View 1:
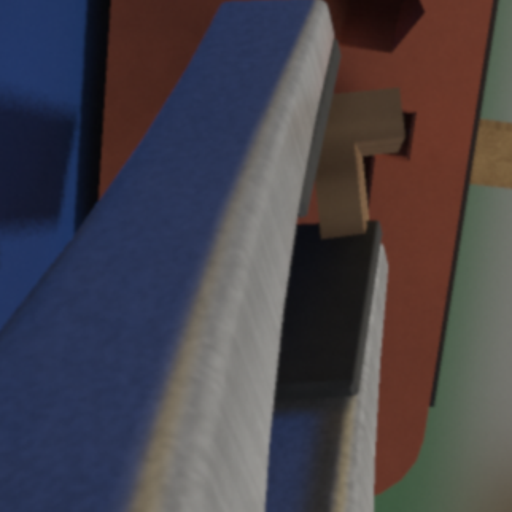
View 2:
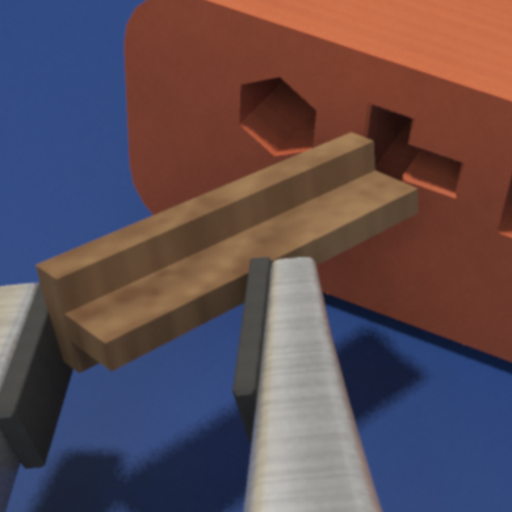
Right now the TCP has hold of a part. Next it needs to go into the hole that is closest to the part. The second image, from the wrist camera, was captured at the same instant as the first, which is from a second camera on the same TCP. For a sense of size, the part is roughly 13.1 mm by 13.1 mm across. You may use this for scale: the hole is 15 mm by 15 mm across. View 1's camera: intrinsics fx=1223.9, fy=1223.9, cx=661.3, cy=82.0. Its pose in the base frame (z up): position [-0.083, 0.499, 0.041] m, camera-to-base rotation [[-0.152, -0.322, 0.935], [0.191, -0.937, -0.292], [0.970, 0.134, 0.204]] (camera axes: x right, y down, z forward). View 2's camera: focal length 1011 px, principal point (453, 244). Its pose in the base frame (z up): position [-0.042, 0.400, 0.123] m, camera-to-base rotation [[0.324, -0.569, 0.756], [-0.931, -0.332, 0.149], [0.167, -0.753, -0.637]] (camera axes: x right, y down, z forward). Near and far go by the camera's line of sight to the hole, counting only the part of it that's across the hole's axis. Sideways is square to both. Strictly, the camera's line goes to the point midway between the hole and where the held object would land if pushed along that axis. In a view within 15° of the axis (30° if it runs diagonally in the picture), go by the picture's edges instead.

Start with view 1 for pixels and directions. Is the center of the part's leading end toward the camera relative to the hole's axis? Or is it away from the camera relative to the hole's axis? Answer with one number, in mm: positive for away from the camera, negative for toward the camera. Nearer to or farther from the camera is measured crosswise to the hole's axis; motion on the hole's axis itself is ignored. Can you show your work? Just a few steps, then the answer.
View 1: leading end at (348, 172), hole at (350, 158)
View 2: leading end at (385, 186), hole at (410, 163)
Let g be the gap along the axis, d the offset away from view 1's camera, and s the offset to the right in view 1
s ≈ 0.2 mm
In view 1 it looks 1.9 mm out along the axis: 0.39 g + 0.92 d = 1.9
In view 2 it looks 4.8 mm out along the axis: 0.62 g - 0.21 d - 0.76 s = 4.8
Solving: g = 7.6 mm, d = -1.2 mm
=> -1.2
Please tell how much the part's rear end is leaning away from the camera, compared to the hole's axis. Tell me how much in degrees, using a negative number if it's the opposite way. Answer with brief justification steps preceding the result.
Leading end at (348, 172)
30 mm back along its center line: (341, 168)
If it were straight, that would be at (324, 280)
The difference has a component of 102.8 px toward the camera
At about 8.46 px/mm, that's 102.8 / 8.46 = 12.2 mm
Its rear end leans asin(12.2 / 30) = 24° that way, so its leading end points away from the camera
=> -24
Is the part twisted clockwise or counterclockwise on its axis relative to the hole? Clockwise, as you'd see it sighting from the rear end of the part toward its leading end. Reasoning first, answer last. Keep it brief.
Across its leading end, its midline runs from (343, 122) to (354, 222)
Matched to the hole, that would run from (355, 122) to (341, 222)
So it's rolled about 14° counterclockwise
=> Counterclockwise
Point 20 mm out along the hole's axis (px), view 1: (336, 220)
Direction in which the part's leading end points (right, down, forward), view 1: [-0.22, 0.09, 0.97]
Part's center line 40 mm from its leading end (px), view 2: (144, 302)
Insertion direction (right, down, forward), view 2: [0.32, -0.57, 0.76]
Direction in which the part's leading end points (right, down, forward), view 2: [0.67, -0.38, 0.64]
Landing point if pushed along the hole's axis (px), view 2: (404, 159)
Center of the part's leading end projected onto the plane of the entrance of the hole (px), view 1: (353, 150)
